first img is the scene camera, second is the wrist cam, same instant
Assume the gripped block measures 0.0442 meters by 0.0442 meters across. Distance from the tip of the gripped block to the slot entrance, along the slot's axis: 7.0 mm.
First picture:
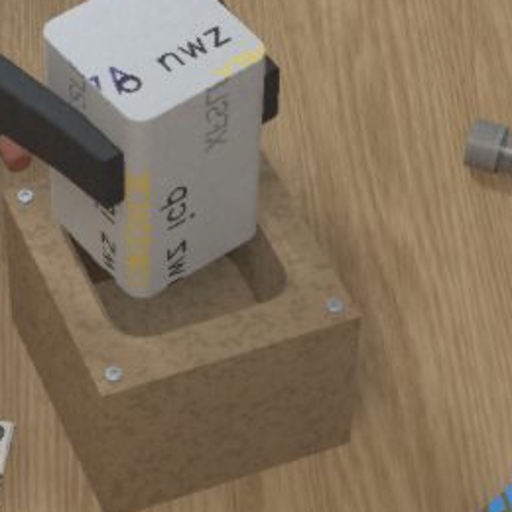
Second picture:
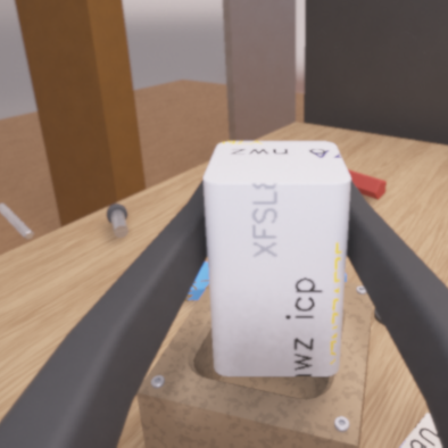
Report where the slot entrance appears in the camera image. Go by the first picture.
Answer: [176, 248]

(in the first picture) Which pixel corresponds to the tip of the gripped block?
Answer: [153, 219]

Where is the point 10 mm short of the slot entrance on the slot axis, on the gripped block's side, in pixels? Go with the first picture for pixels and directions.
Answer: [176, 224]

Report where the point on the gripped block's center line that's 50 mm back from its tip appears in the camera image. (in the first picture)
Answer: [154, 95]

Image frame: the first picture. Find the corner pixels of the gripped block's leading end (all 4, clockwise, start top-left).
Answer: [44, 207], [169, 138], [264, 231], [137, 304]

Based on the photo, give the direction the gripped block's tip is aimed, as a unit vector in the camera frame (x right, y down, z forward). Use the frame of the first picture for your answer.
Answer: [0.00, 0.59, 0.80]

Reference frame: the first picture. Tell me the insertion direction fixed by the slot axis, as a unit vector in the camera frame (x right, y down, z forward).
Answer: [0.01, 0.62, 0.78]

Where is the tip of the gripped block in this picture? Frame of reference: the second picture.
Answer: [276, 332]

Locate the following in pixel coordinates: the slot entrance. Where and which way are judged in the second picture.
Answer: [271, 333]

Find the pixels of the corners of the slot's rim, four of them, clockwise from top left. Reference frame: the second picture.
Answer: [233, 285], [343, 303], [324, 399], [184, 369]

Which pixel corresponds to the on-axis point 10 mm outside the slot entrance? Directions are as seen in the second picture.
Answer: [270, 313]

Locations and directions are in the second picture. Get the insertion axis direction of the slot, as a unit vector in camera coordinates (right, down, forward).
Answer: [0.01, 0.93, 0.36]

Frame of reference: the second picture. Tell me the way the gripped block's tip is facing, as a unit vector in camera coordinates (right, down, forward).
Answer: [0.00, 0.95, 0.32]

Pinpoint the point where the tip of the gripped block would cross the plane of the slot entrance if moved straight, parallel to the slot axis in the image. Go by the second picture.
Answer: [276, 347]

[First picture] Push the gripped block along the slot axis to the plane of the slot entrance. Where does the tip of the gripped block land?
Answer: [154, 236]

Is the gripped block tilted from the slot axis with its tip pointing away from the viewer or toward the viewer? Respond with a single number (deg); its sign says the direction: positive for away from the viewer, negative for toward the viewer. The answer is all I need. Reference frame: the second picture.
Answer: -2

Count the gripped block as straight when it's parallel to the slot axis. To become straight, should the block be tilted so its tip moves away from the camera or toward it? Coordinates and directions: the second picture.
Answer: It should be tilted so its tip moves away from the camera.

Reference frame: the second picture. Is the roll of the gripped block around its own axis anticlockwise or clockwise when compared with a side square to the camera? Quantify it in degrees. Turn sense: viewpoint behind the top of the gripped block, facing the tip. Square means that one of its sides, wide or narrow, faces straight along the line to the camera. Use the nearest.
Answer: 0°

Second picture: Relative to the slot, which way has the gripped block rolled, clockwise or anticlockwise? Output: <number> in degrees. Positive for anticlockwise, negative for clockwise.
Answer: +15

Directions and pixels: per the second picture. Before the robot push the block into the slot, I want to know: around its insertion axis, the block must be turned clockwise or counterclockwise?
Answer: Clockwise

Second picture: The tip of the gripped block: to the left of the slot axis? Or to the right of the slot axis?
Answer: right

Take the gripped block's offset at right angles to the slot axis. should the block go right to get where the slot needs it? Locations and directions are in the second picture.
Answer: no

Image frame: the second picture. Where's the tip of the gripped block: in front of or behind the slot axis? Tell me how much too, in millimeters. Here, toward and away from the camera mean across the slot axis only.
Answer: in front, 8 mm
